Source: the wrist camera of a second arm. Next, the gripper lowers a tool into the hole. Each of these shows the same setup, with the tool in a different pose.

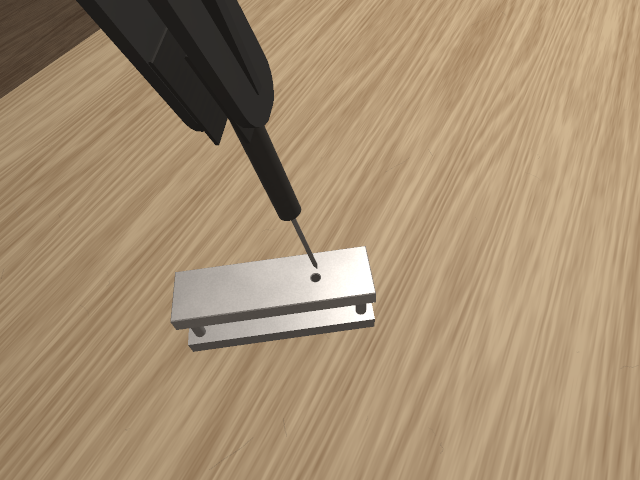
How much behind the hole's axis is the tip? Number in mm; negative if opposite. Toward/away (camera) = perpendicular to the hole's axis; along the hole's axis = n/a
-0.2

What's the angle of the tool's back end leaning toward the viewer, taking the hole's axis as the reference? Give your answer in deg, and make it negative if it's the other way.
-4
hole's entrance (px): [315, 277]
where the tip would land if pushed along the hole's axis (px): [318, 277]

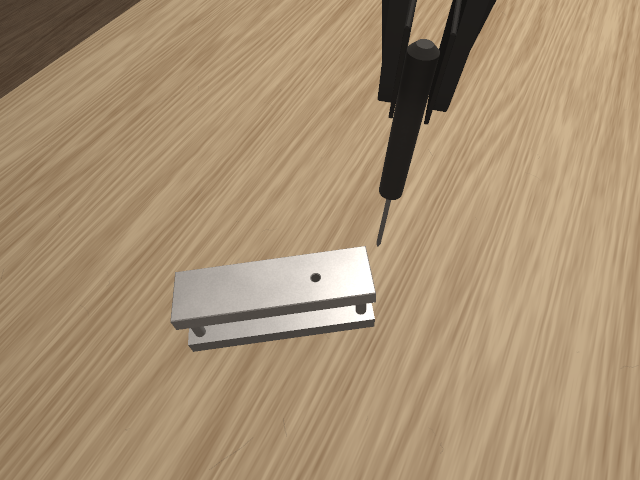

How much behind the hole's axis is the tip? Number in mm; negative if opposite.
+9.9

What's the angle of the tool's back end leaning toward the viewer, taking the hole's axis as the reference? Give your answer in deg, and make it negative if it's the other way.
+1
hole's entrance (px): [315, 277]
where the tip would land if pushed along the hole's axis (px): [377, 255]

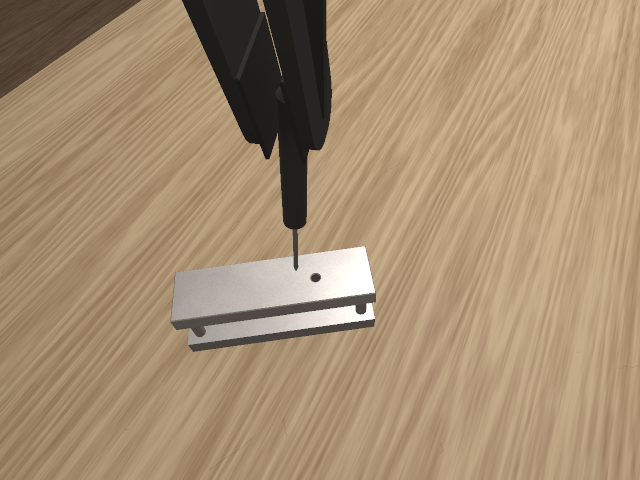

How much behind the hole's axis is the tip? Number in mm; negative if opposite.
+4.3

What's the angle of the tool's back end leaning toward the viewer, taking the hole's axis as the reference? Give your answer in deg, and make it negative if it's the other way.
+3
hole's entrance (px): [315, 277]
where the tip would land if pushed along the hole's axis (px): [296, 272]

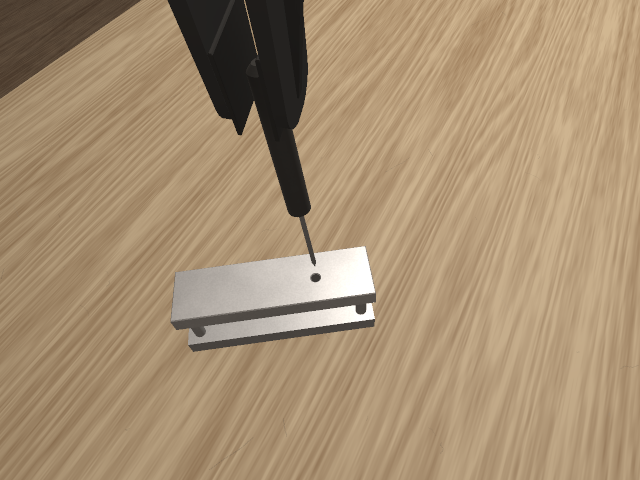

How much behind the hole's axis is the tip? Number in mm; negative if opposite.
+2.4

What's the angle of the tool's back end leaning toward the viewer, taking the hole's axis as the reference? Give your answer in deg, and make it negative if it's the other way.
-4
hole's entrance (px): [315, 277]
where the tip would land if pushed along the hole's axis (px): [316, 272]

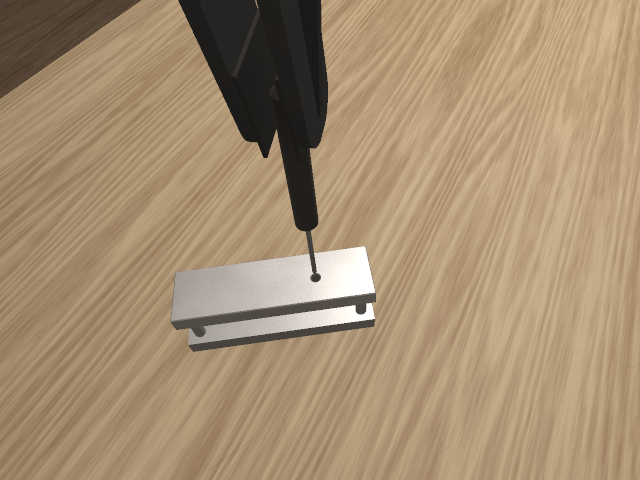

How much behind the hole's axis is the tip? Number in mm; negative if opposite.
0.0

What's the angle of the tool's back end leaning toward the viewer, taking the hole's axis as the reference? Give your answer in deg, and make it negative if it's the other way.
0
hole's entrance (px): [315, 277]
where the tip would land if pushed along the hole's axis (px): [315, 277]

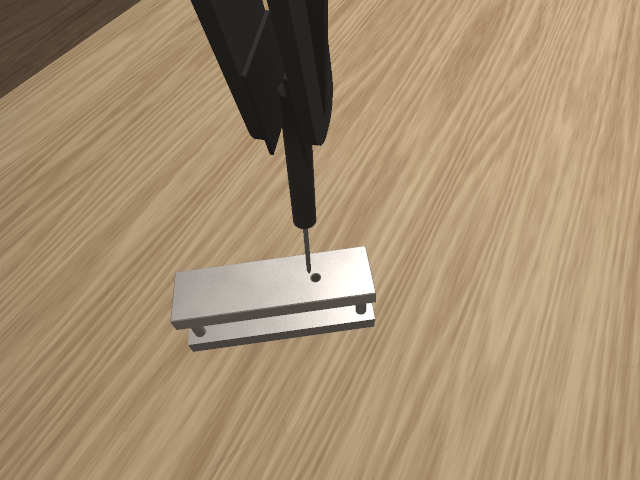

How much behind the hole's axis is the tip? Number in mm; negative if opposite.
+2.3

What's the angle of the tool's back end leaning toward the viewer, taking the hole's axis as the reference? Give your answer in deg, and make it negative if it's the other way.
-1
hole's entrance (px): [315, 277]
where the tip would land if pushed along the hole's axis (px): [309, 273]
